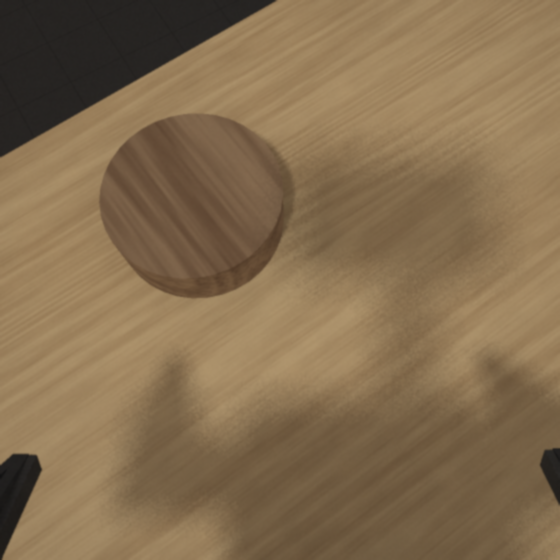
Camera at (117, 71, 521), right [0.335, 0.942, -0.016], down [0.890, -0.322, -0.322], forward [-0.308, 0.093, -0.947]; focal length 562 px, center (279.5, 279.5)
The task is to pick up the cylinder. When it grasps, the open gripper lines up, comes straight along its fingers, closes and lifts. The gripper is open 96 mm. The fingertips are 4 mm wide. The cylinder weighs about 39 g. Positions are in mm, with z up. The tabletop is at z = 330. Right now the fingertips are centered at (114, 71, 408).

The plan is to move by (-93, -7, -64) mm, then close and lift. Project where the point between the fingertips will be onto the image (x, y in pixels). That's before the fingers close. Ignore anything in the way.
(179, 207)

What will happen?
It's held firmly, and lifts cleanly.

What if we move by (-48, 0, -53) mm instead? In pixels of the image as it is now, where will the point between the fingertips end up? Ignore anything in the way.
(236, 308)
